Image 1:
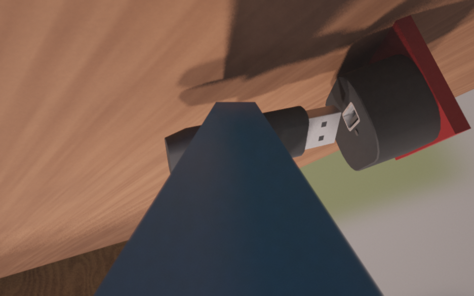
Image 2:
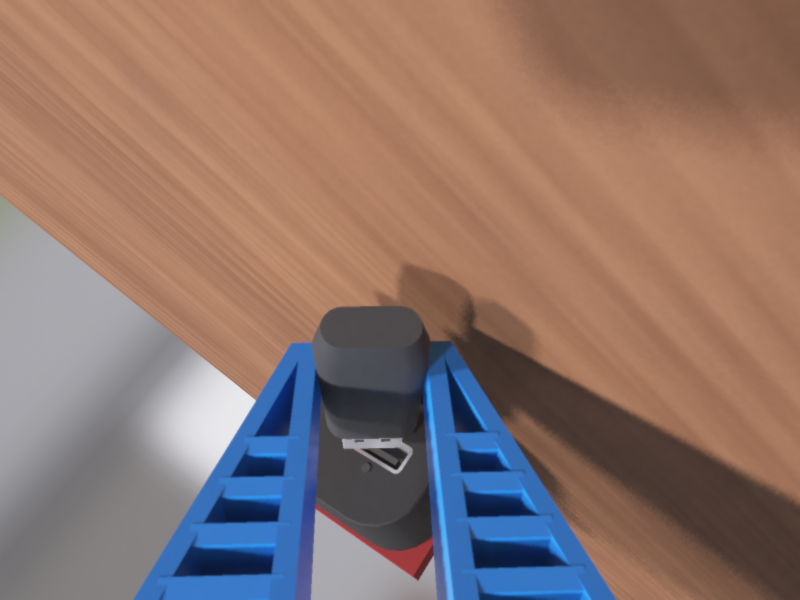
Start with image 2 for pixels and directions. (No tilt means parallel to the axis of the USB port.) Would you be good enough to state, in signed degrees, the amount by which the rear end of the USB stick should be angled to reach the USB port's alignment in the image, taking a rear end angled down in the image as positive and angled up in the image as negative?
-7°

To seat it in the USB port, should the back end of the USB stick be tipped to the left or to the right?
left

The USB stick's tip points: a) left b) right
a

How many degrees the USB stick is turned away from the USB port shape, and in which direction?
36° counterclockwise

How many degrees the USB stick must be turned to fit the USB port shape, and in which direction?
36° clockwise

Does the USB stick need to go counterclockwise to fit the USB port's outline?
No
